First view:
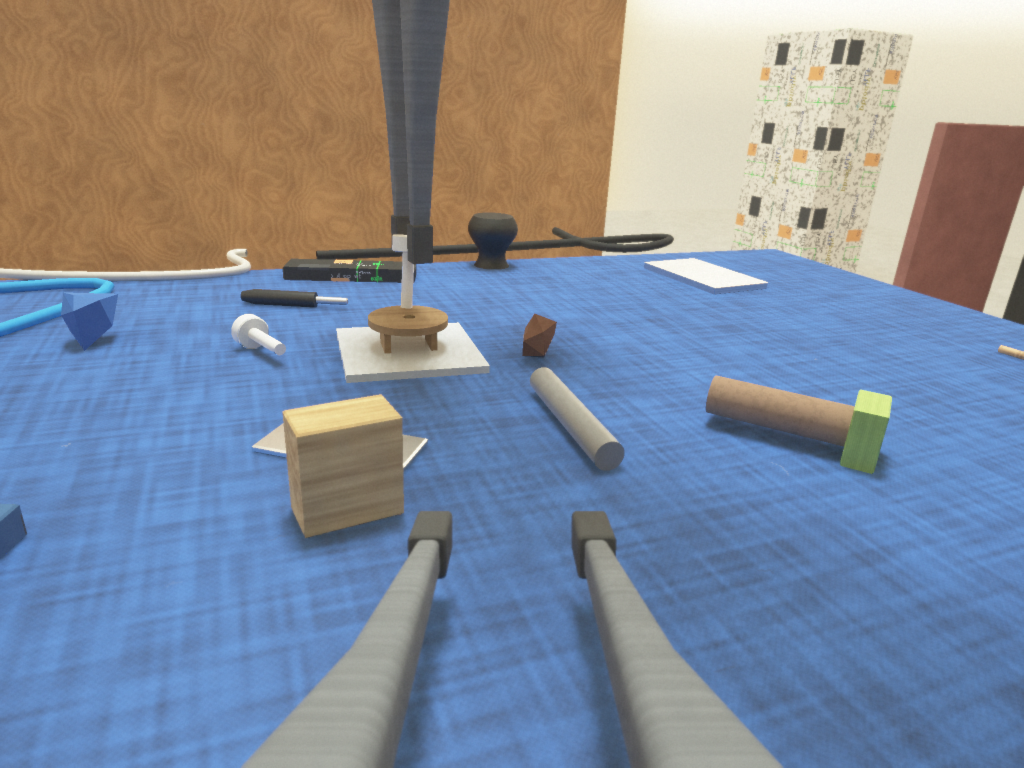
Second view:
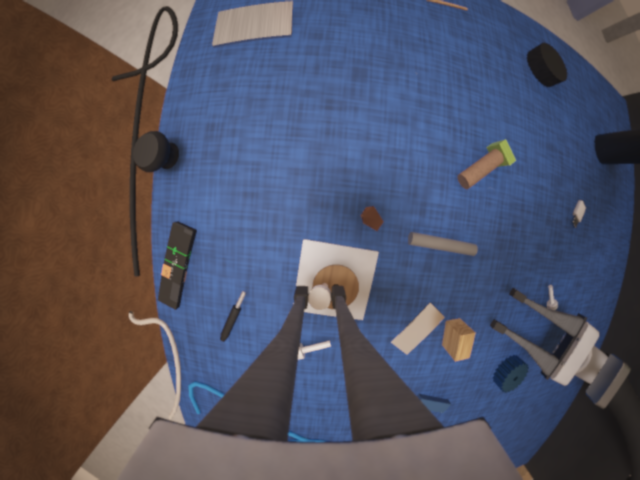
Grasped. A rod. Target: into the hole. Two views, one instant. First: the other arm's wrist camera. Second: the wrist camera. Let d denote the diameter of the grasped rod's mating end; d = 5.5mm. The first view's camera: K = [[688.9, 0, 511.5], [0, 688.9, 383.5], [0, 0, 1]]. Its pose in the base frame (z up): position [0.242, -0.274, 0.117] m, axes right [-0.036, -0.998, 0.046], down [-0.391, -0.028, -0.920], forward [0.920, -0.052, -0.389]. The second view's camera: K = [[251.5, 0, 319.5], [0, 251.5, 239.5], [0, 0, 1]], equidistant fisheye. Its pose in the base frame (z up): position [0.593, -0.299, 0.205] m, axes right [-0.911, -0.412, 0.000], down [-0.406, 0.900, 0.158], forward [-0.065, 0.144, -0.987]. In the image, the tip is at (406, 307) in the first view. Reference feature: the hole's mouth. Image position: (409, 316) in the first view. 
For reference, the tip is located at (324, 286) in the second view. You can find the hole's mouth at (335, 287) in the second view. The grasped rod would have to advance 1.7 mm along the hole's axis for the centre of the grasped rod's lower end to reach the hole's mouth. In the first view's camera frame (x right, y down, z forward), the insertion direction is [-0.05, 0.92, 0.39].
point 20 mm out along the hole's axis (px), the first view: (408, 274)
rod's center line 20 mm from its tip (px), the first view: (408, 265)
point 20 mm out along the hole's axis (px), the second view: (337, 297)
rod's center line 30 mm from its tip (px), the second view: (319, 297)
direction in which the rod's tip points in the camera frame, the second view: [0.12, -0.06, 0.99]
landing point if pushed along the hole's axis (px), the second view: (324, 285)
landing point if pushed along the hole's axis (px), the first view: (406, 310)
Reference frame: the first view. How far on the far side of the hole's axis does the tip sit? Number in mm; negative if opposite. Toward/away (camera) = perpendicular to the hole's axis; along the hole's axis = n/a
8.9
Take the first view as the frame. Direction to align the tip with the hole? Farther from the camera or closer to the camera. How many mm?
closer, 8.9 mm
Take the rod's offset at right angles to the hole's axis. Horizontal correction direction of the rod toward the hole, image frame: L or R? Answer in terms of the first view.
R
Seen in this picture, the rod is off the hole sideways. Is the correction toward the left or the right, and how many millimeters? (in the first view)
Toward the right, 1.2 mm
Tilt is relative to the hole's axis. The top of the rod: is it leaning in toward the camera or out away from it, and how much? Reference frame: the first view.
Out away from the camera, 8.5 degrees
